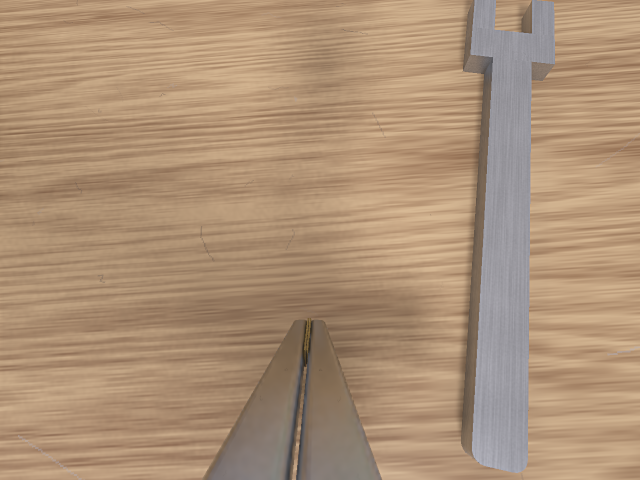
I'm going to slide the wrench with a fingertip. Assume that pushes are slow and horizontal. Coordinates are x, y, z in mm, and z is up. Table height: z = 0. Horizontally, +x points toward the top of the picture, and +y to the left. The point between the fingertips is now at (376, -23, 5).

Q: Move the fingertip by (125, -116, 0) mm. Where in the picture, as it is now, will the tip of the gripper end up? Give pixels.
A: (544, 67)

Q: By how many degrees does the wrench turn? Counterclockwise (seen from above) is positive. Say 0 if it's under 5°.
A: -12

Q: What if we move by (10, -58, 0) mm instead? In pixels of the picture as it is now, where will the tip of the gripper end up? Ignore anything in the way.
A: (454, 300)

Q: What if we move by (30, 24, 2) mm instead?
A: (253, 251)

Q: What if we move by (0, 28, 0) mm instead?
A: (240, 326)
